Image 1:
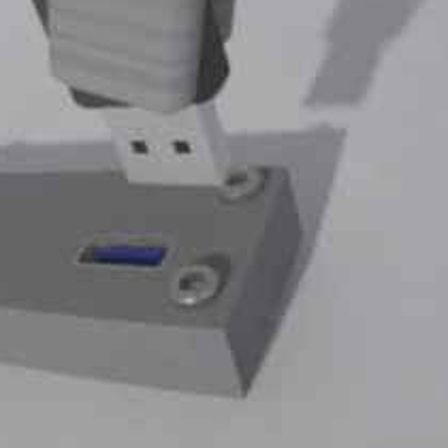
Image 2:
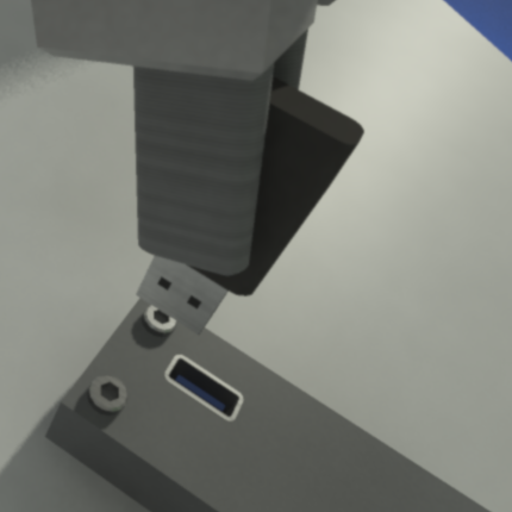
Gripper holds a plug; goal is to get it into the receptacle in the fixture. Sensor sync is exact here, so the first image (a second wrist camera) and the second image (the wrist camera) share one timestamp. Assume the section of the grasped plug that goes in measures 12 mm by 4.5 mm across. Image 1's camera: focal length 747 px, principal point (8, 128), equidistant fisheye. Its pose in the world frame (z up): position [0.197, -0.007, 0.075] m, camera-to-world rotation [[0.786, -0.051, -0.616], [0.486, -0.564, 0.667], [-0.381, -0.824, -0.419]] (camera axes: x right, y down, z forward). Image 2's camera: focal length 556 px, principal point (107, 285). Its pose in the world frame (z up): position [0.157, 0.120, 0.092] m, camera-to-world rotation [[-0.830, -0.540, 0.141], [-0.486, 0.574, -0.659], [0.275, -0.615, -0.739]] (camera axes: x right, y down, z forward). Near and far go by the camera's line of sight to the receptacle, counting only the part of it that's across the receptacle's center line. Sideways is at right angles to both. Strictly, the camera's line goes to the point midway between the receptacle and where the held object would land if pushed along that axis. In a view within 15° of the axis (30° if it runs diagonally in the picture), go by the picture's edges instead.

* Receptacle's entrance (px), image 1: (124, 252)
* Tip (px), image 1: (180, 173)
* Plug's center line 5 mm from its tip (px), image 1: (169, 140)
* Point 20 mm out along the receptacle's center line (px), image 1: (74, 130)
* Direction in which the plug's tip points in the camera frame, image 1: [0.38, 0.80, 0.46]
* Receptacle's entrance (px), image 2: (204, 386)
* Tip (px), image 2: (172, 307)
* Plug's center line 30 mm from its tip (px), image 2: (258, 156)
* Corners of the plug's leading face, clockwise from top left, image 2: (147, 280), (209, 319), (198, 336), (134, 295)
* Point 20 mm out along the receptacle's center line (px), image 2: (258, 322)
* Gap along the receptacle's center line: 13 mm
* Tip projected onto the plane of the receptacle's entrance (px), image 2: (146, 349)
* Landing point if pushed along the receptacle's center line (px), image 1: (206, 253)

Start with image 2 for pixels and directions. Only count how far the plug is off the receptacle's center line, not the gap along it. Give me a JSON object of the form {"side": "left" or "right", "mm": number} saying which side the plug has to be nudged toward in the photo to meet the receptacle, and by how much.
{"side": "right", "mm": 12}

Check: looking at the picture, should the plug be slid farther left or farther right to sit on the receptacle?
Farther right

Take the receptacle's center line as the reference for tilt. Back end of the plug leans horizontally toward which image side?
Left

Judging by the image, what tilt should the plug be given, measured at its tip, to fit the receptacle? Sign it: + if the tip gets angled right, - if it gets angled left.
-2°

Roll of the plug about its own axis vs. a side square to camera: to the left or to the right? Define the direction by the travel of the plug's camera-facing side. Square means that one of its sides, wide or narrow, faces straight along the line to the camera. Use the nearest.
Left

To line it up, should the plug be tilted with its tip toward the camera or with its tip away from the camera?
Tilt it 2° with its tip away from the camera.

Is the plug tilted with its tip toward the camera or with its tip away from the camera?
It's tilted 2° with its tip toward the camera.

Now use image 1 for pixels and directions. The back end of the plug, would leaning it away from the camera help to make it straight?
Yes
